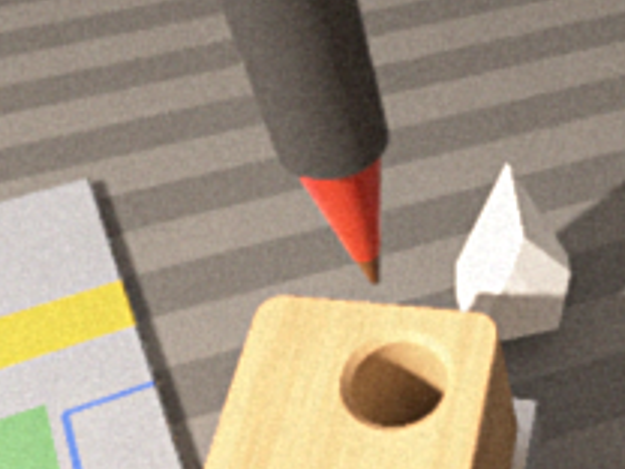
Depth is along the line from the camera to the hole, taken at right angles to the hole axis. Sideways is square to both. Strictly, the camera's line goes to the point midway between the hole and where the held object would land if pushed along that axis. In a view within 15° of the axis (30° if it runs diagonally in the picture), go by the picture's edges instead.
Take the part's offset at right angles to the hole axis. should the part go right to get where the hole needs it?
no
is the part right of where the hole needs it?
yes
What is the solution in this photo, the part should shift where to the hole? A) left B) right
A
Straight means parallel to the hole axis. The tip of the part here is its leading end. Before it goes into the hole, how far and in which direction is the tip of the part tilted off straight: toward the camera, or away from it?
6.1° toward the camera
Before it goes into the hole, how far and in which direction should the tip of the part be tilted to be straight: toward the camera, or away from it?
6.1° away from the camera
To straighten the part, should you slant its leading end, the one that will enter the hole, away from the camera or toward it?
away
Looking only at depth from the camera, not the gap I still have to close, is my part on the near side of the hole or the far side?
It's on the far side.
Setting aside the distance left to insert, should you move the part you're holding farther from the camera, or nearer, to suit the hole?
Nearer
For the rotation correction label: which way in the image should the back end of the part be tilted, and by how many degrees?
Left, 3.6°
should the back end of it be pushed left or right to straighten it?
left
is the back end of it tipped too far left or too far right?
right
